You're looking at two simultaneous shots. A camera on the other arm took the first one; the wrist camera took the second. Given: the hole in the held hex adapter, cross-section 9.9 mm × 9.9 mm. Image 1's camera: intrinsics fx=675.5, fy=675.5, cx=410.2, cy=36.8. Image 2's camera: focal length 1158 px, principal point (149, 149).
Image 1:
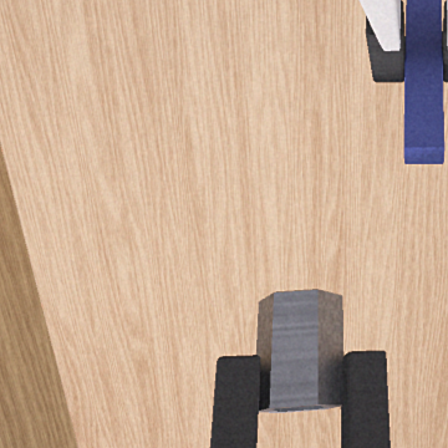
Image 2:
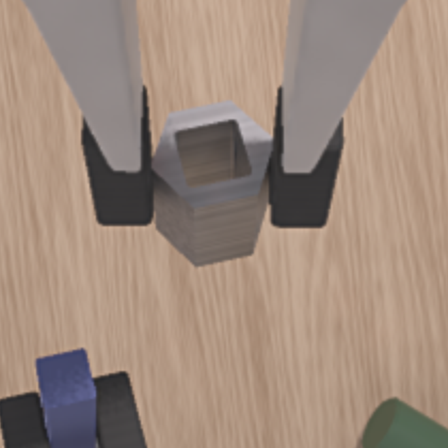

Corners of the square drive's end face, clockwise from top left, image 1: (403, 147), (444, 147), (443, 164), (404, 164)
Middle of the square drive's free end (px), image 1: (424, 156)
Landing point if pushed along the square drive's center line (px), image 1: (312, 177)
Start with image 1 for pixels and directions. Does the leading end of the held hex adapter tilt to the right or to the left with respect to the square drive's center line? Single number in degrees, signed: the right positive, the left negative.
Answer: -5
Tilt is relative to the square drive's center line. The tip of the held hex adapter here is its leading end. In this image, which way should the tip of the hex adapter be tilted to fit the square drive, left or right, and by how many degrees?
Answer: Right, 5 degrees
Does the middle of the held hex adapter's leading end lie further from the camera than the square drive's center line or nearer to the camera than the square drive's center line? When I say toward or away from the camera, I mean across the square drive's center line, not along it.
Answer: Further
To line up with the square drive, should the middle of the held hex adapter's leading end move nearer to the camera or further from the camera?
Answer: Nearer
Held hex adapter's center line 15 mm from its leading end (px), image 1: (299, 370)
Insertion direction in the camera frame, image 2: [-0.04, 0.46, 0.89]
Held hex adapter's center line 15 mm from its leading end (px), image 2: (212, 175)
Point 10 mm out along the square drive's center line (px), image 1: (424, 196)
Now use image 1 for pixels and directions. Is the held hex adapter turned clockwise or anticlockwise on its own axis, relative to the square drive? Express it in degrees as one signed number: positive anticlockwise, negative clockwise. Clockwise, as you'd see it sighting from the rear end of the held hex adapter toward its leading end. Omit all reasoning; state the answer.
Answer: -2
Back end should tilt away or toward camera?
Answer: toward
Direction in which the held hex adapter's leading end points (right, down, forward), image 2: [0.04, 0.48, 0.88]
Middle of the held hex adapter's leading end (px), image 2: (212, 217)
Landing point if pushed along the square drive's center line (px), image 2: (198, 280)
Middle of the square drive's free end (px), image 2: (65, 378)
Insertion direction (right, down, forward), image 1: [0.01, -0.82, 0.57]
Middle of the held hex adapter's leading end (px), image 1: (300, 297)
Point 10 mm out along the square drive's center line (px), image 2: (64, 361)
